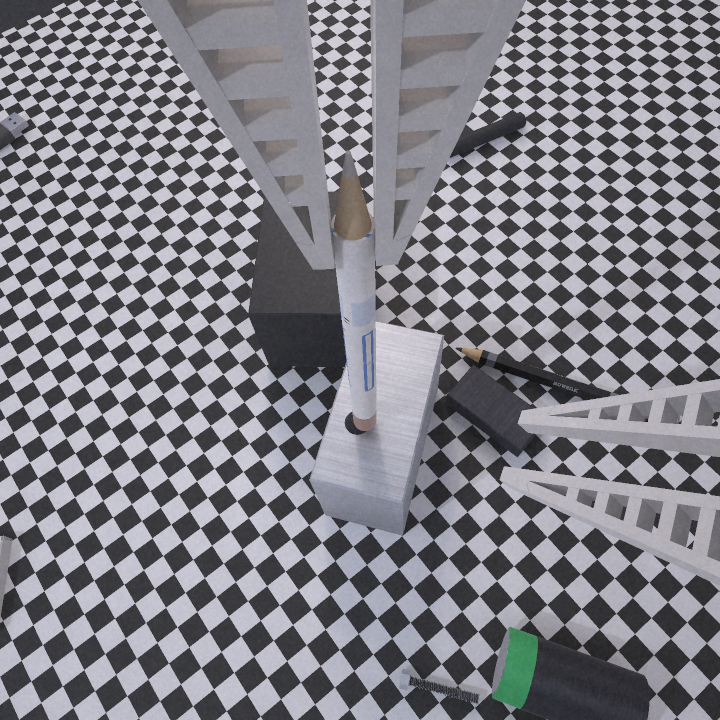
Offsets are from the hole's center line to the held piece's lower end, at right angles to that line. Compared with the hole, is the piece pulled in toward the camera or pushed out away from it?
Pulled in
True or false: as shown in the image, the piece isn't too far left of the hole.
True
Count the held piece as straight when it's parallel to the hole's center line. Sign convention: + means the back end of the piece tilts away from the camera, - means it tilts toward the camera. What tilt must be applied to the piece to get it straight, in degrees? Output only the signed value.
+3
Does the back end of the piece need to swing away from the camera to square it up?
Yes
